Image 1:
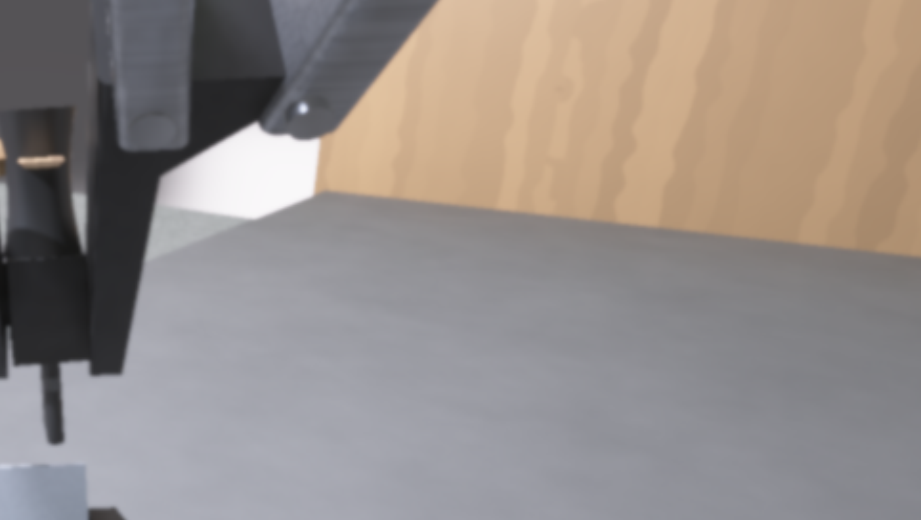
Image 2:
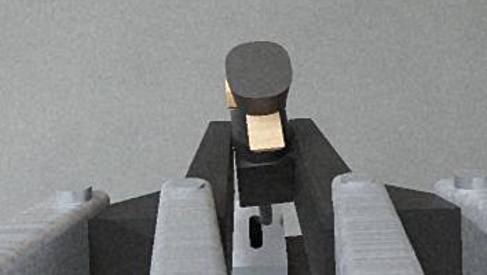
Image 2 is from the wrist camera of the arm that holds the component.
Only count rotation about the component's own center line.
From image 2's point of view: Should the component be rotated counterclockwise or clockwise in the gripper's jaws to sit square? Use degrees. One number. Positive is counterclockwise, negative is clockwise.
-4.0
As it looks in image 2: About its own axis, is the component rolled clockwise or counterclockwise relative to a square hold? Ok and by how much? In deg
4.0° counterclockwise
